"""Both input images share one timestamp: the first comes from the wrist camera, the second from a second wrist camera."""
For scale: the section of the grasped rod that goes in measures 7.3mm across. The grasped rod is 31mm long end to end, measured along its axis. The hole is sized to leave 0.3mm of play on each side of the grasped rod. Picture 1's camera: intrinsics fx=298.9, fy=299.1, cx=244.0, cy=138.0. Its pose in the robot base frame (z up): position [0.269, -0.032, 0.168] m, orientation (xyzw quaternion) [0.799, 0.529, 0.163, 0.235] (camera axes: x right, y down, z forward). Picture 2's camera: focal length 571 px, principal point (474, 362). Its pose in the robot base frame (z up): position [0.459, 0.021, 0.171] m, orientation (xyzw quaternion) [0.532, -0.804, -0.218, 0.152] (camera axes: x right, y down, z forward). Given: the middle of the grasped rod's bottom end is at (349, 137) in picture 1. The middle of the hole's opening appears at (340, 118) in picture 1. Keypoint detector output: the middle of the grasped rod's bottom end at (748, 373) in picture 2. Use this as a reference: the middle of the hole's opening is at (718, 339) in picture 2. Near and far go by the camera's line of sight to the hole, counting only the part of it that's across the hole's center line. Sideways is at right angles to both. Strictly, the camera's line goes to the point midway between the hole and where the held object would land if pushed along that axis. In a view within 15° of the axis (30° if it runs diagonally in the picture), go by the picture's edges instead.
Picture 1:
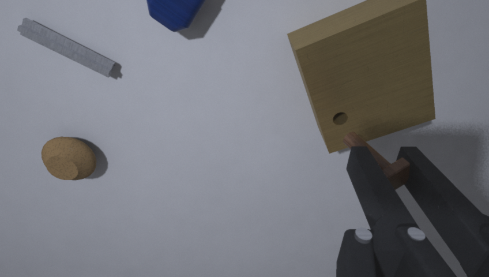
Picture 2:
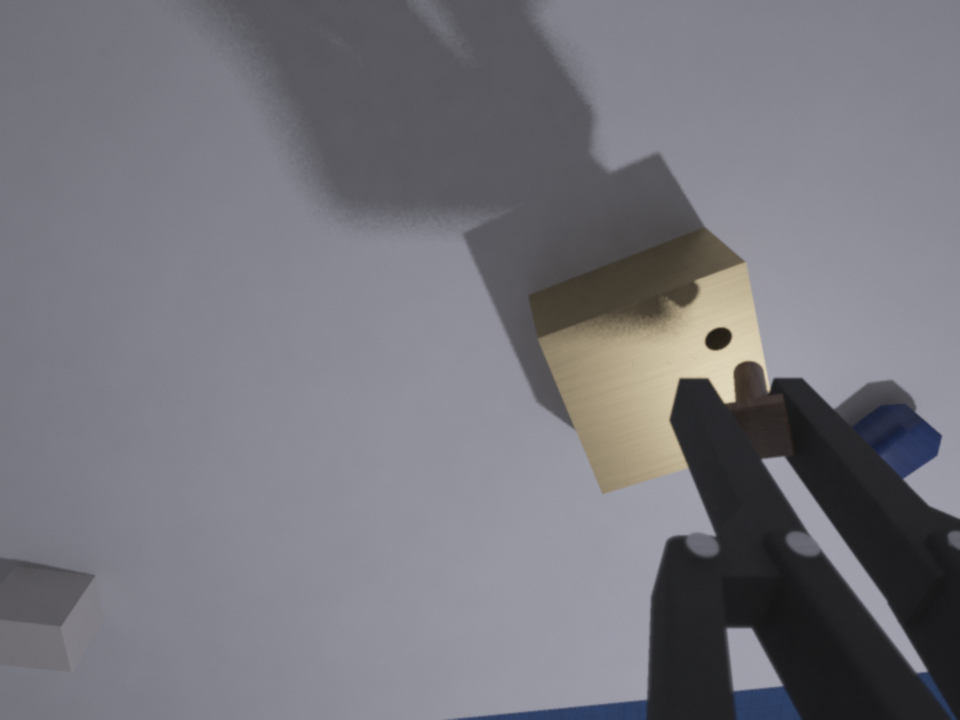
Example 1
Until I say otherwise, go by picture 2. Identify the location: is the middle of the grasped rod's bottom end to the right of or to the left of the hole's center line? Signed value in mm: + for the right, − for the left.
1
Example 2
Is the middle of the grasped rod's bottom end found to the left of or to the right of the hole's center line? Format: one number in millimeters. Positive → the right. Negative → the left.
1
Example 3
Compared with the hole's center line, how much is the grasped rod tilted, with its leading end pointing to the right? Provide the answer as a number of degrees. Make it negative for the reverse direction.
12
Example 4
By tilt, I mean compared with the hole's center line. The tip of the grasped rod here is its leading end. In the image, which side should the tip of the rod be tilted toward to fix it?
Left
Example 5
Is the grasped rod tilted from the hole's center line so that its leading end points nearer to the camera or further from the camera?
further
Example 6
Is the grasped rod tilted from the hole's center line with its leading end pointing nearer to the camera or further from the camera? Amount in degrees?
18 degrees further
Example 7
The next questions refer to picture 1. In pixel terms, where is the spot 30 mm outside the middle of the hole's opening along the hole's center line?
(358, 151)
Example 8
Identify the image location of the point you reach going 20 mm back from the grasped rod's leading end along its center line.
(378, 164)
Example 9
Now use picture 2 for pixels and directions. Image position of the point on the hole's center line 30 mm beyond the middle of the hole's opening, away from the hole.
(766, 399)
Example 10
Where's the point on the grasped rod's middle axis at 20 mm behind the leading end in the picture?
(753, 410)
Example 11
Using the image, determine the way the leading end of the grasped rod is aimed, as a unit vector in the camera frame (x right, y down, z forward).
[0.35, -0.40, 0.84]
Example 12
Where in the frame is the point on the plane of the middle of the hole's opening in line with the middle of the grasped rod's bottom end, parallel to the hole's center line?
(720, 338)
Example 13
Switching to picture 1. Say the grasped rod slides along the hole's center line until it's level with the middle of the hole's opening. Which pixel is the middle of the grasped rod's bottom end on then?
(338, 118)
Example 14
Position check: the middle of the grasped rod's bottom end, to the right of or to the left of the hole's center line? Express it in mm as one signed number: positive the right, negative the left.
-1
